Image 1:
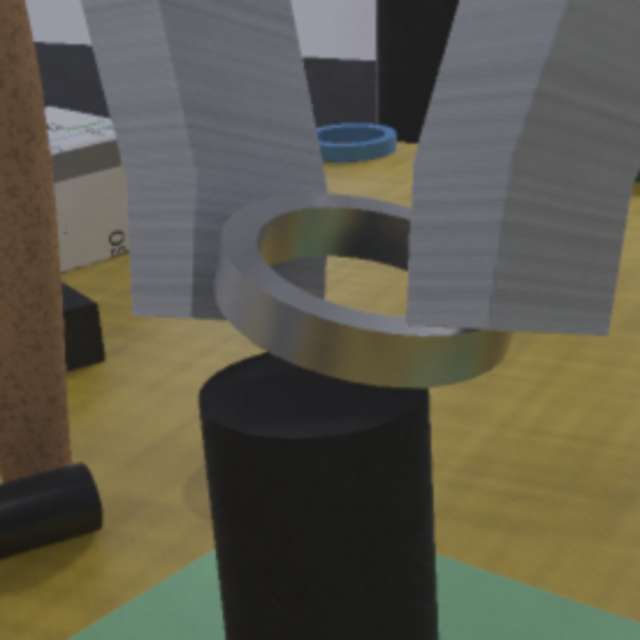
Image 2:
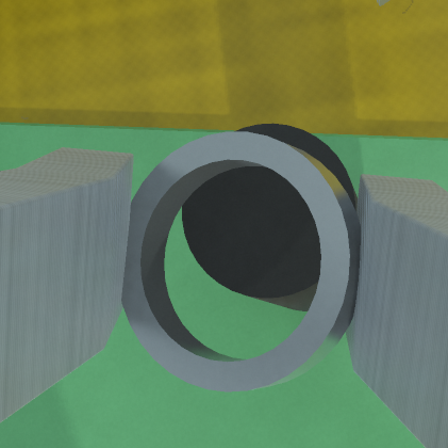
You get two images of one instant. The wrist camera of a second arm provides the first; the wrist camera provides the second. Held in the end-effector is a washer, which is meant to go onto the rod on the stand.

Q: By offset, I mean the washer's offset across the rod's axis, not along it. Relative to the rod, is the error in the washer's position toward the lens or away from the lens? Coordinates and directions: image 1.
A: Away from the lens
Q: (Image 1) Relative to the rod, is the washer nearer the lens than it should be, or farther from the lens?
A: Farther
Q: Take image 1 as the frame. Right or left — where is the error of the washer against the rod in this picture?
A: Right
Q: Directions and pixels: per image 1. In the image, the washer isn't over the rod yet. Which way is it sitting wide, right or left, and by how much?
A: Right, 5.9 mm
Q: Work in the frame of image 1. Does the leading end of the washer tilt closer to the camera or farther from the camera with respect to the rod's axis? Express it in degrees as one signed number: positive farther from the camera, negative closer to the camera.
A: 7.6
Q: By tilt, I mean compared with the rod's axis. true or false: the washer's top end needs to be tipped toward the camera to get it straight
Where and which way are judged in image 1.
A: false
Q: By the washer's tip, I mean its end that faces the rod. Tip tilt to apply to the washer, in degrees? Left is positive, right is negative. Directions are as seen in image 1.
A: -13.3°
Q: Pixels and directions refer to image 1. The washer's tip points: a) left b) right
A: a
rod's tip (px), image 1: [314, 387]
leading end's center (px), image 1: [364, 310]
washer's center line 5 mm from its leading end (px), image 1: [373, 268]
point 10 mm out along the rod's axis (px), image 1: [307, 298]
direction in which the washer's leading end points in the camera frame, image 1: [-0.22, 0.84, 0.49]
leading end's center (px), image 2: [248, 261]
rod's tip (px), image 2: [267, 209]
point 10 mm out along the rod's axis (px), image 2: [255, 198]
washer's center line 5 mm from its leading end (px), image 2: [231, 259]
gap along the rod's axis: 6.4 mm
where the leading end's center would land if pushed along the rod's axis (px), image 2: [255, 265]
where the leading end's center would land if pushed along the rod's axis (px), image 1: [367, 365]
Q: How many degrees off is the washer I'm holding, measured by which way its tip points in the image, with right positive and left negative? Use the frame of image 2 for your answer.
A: 15.1°
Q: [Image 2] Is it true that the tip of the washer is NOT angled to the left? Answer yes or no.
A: yes
